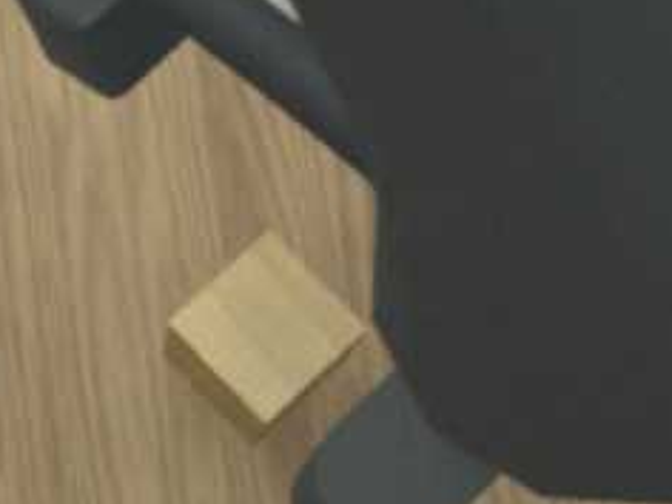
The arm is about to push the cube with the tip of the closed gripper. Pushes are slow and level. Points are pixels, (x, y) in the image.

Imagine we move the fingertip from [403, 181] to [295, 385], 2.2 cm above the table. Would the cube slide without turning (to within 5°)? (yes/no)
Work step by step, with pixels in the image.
In the image, it goes mostly down.
The center of mass is at [260, 341]. Projected to the push's height, it's at [262, 337].
The push's line passes right of the center of mass.
Pushing down, right of the center of mass, turns it clockwise.
Answer: no
